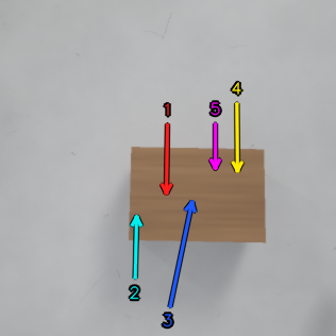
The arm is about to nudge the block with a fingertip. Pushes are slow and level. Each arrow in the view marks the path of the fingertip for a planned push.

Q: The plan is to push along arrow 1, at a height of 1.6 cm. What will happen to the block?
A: It slides, and turns counterclockwise by about 30° (seen from above).
